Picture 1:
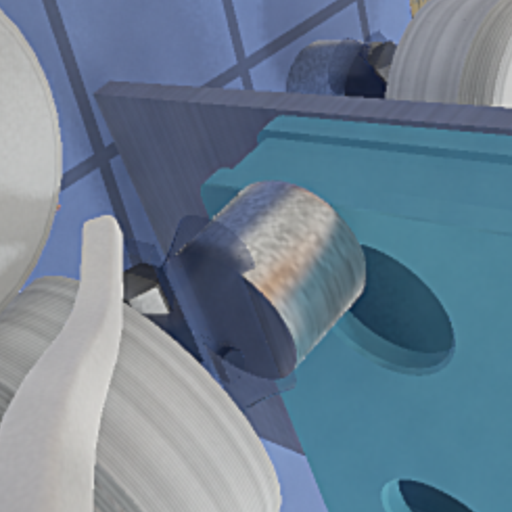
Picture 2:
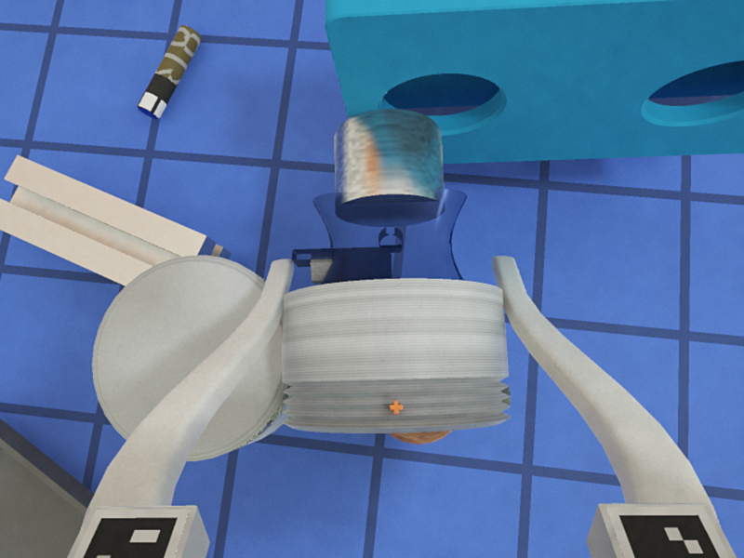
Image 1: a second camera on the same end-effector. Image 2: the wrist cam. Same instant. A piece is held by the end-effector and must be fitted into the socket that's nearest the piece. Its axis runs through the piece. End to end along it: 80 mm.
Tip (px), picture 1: [301, 240]
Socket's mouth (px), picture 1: [376, 310]
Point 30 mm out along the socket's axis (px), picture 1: [283, 415]
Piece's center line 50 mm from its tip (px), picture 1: [133, 417]
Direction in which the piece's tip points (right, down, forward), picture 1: [0.66, -0.63, 0.42]
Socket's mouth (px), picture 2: [441, 108]
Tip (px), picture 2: [387, 133]
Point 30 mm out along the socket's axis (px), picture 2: [445, 220]
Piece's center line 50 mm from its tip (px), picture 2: [392, 308]
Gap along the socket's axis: 0.3 mm
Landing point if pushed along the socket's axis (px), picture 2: [387, 132]
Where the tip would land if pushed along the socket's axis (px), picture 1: [302, 239]
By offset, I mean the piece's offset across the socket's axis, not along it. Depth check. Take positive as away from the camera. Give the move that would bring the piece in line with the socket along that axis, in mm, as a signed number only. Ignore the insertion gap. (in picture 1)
+1.4
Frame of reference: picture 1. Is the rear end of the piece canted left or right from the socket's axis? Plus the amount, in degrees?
Right, 1 degree
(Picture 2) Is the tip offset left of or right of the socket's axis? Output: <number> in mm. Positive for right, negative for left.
-14.6
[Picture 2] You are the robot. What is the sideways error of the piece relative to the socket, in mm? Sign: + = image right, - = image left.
-14.6 mm
